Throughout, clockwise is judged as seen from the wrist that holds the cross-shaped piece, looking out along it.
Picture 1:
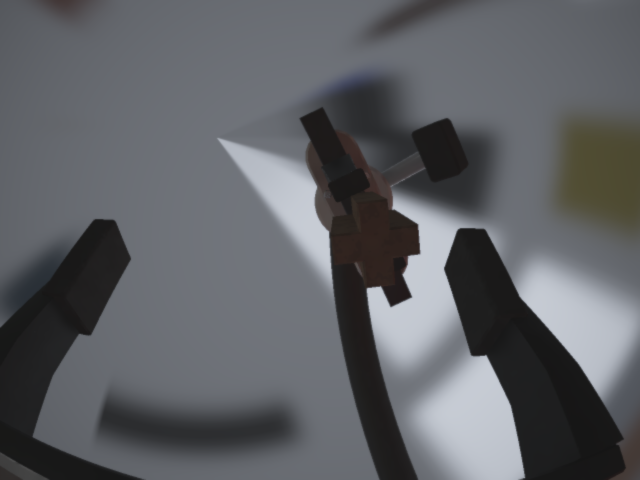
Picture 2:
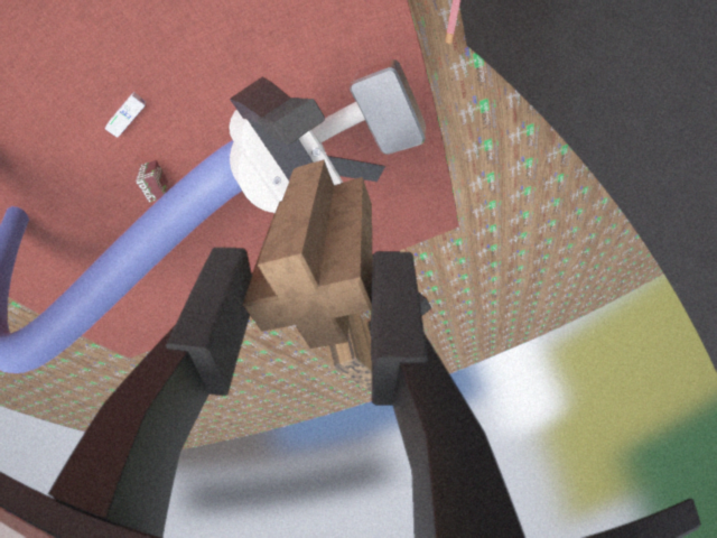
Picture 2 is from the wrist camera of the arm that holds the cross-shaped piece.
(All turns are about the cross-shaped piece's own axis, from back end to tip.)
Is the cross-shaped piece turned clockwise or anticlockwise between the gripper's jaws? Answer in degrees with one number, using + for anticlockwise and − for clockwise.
19
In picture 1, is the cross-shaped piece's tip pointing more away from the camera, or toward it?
toward
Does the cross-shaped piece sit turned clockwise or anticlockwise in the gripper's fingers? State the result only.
anticlockwise
